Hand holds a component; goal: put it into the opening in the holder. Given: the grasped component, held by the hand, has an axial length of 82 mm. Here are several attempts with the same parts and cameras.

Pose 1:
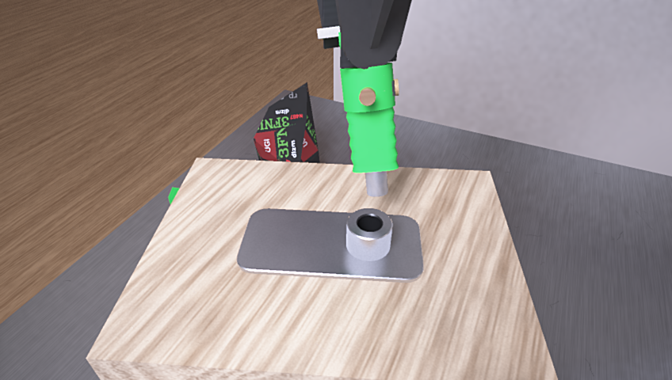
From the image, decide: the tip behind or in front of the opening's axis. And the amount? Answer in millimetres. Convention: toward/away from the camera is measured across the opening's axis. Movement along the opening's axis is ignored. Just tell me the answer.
behind, 8 mm

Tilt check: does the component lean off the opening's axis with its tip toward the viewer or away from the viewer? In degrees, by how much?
toward, 19.5 deg
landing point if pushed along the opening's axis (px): (376, 211)

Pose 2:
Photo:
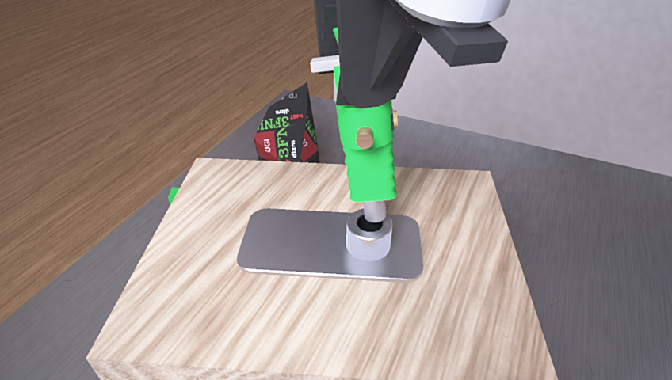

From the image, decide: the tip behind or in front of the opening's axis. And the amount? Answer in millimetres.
behind, 1 mm

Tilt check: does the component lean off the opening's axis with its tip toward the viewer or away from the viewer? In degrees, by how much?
toward, 7.8 deg
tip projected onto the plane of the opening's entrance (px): (374, 221)

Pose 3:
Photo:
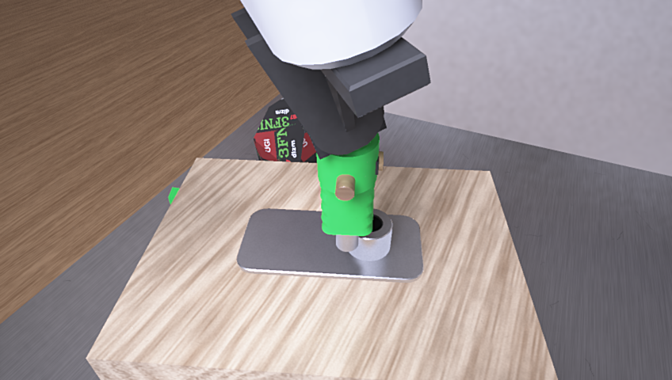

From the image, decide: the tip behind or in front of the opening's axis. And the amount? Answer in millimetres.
in front, 15 mm

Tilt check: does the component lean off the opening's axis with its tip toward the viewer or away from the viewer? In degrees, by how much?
away, 3.9 deg
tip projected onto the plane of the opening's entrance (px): (347, 246)

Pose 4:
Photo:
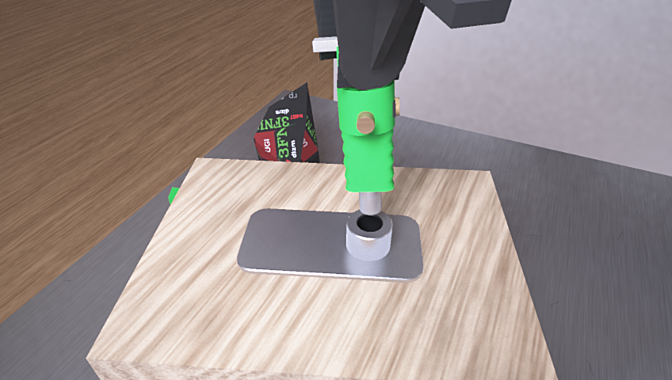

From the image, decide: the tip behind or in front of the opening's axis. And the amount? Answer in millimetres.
in front, 2 mm

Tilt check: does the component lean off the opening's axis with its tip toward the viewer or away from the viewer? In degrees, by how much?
toward, 9.4 deg
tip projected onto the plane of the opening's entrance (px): (369, 226)

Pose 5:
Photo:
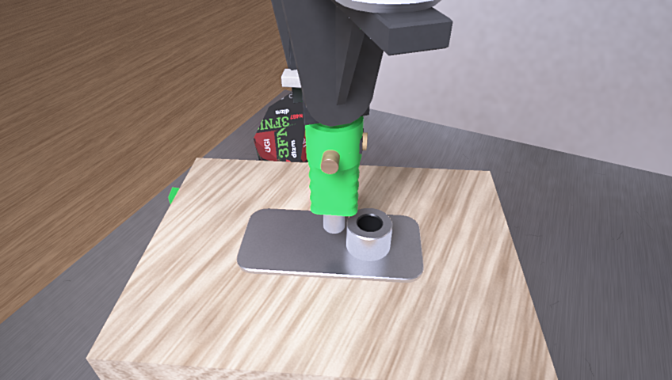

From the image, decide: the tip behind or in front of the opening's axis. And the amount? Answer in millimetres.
in front, 4 mm

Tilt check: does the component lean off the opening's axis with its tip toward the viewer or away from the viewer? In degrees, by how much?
0.0 deg
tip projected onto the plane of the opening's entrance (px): (334, 226)

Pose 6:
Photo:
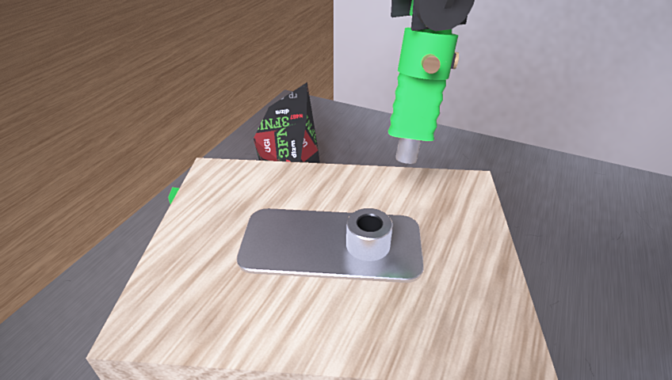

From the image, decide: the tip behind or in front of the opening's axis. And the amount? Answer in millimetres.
behind, 22 mm

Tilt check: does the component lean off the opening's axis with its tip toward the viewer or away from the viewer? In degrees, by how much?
toward, 14.9 deg
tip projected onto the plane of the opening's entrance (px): (401, 195)
